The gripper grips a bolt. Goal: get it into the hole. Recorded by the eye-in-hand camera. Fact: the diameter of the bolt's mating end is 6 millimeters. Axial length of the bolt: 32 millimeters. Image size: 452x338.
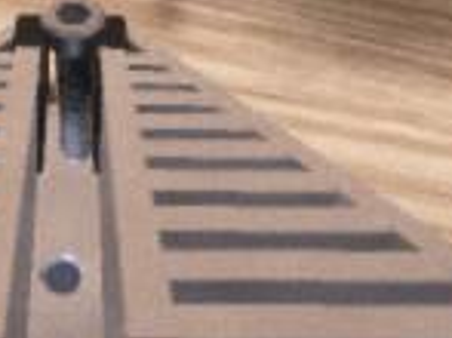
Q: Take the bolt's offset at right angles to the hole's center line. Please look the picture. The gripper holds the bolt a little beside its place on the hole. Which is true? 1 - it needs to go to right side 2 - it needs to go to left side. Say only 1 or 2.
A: 2
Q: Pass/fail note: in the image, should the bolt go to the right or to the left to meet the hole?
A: To the left
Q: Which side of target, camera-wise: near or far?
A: Far.
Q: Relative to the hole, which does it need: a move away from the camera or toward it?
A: toward
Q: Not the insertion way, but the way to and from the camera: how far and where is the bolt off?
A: 5 mm too far from the camera
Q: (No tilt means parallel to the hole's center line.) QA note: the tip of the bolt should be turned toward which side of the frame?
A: Left
